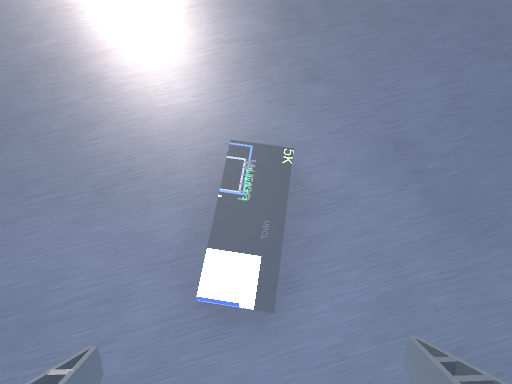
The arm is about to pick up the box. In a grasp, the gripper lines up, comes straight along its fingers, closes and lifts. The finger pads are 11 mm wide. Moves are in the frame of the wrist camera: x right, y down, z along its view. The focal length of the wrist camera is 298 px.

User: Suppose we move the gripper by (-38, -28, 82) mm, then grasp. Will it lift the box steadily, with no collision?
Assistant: No.
